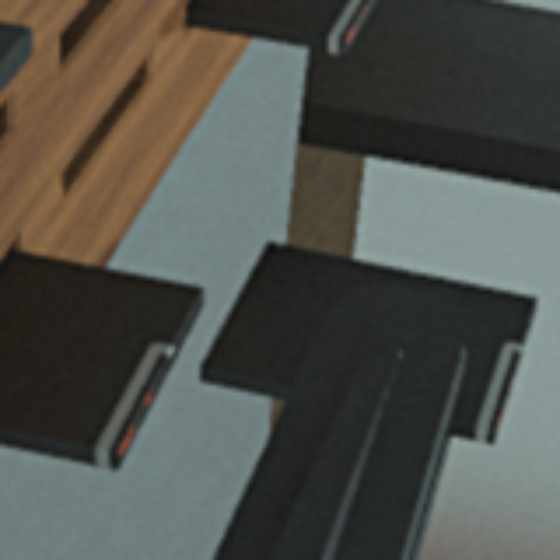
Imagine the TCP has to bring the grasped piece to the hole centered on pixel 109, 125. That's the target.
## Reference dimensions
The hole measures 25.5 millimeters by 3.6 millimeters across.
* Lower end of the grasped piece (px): (233, 307)
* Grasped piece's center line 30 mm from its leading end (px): (499, 364)
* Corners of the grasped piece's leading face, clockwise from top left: (266, 240), (266, 255), (198, 381), (198, 366)
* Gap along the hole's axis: 14.9 mm
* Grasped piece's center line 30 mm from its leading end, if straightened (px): (500, 360)
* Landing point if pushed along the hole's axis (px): (107, 282)

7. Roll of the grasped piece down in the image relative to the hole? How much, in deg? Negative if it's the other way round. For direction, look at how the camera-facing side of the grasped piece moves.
0

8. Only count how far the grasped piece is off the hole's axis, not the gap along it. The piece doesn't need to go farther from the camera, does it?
No, it doesn't.

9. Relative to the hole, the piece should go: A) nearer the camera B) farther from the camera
A

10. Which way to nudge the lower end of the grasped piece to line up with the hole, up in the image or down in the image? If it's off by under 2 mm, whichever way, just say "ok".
Up

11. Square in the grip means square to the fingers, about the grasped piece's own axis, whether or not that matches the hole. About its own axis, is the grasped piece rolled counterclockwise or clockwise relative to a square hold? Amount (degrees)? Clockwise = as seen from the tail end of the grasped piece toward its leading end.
0°
